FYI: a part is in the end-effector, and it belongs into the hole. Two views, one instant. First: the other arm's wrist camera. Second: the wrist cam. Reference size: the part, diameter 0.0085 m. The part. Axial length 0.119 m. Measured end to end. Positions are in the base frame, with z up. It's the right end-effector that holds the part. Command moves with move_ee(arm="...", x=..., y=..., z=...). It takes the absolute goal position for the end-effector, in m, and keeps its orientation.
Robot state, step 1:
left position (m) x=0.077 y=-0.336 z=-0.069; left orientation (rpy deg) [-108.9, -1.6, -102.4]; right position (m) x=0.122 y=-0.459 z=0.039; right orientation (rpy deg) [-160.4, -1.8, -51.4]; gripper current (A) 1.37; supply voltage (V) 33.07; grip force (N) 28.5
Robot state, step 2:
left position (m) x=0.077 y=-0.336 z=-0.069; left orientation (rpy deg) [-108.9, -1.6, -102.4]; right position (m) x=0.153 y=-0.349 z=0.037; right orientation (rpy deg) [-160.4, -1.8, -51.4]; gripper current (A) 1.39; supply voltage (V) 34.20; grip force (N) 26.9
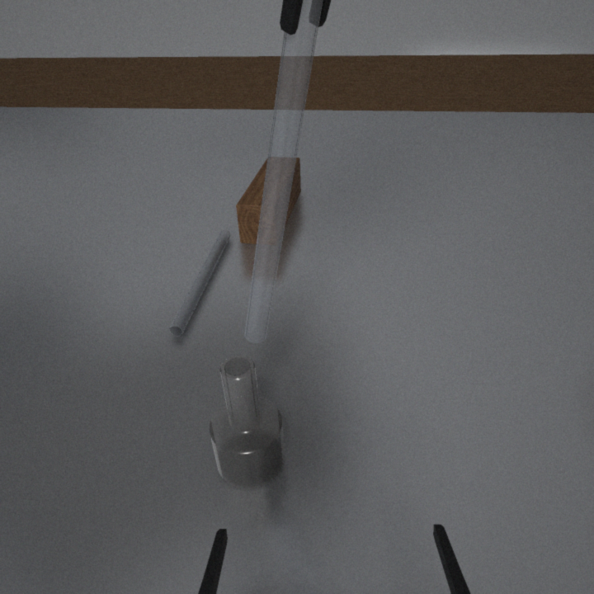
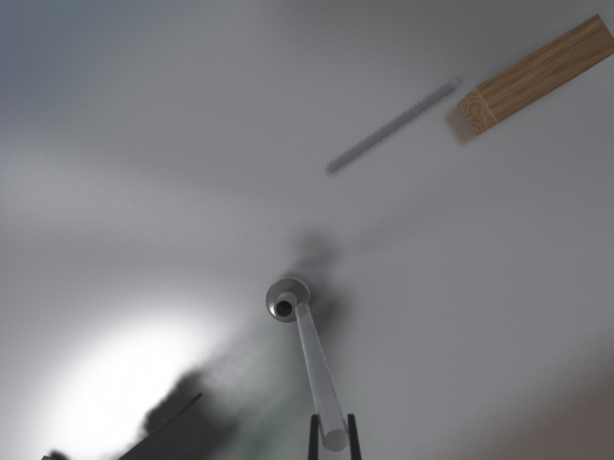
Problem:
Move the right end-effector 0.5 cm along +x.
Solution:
move_ee(arm="right", x=0.158, y=-0.349, z=0.037)
